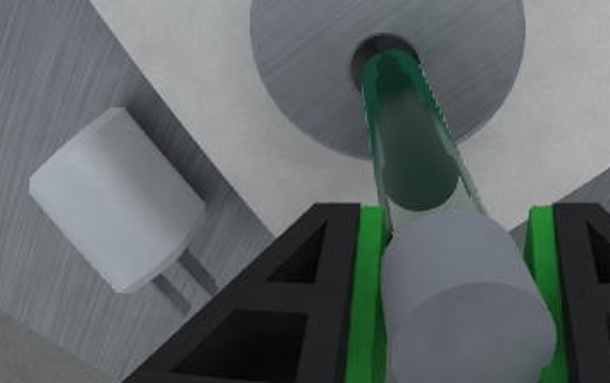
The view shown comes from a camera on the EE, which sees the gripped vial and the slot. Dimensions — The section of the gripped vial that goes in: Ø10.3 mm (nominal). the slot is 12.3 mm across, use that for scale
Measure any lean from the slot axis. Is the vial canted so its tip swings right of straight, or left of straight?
Left
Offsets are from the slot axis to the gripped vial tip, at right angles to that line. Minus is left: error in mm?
1.4 mm
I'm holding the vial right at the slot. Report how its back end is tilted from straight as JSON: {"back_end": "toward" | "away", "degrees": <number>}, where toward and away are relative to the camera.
{"back_end": "toward", "degrees": 3}
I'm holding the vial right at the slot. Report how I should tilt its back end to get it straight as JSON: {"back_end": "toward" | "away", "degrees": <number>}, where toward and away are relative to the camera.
{"back_end": "away", "degrees": 3}
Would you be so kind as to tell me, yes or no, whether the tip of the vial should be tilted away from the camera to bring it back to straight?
No
